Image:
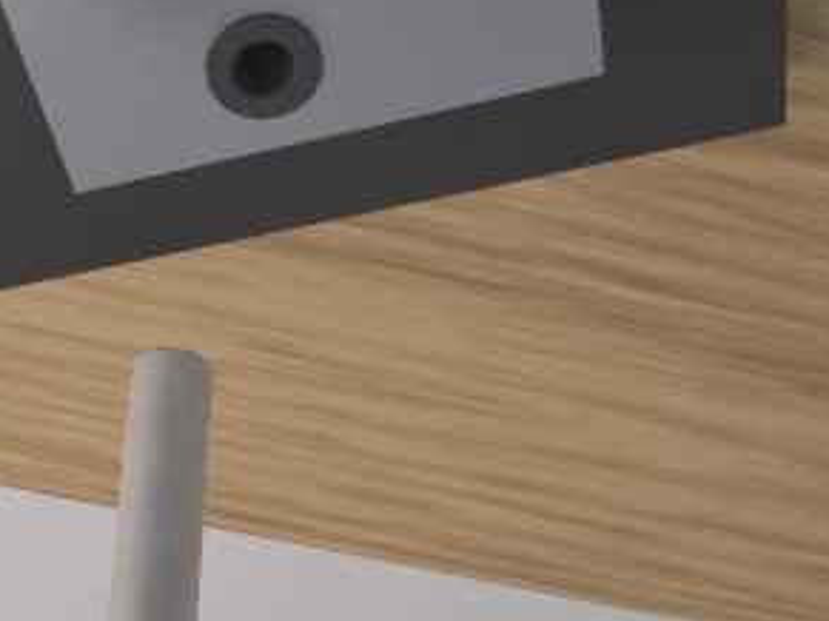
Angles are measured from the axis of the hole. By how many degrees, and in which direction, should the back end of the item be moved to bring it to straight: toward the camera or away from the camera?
18°, toward the camera

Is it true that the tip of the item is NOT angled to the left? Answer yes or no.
yes

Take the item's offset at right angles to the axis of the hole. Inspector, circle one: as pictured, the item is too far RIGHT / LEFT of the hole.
Left

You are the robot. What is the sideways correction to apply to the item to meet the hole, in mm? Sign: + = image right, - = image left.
+15.5 mm
